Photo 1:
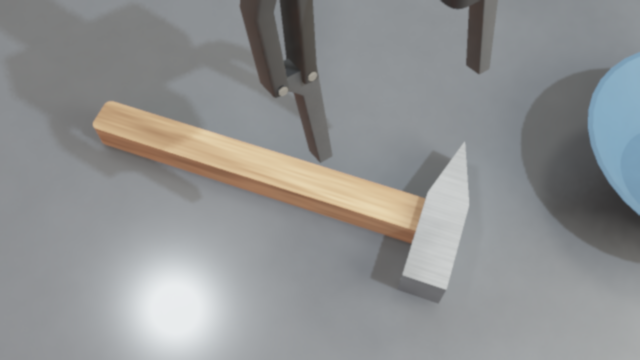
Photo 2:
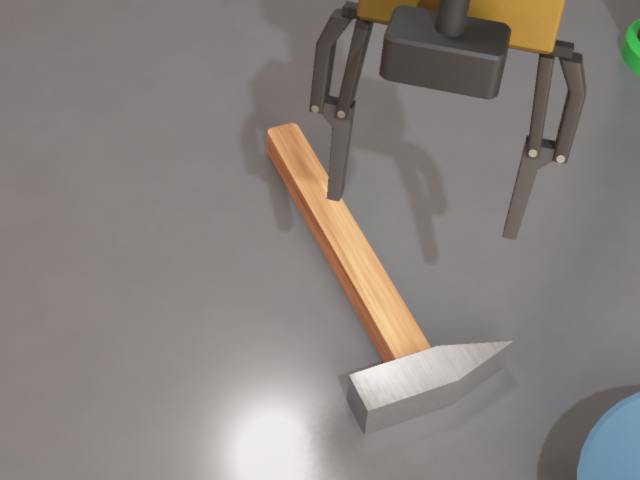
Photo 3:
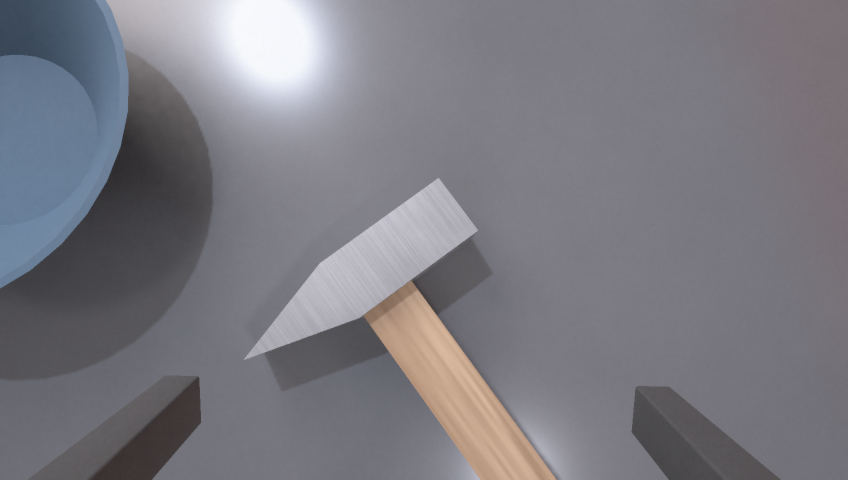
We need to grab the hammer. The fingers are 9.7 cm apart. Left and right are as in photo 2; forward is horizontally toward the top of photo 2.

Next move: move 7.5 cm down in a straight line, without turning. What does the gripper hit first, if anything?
Nothing
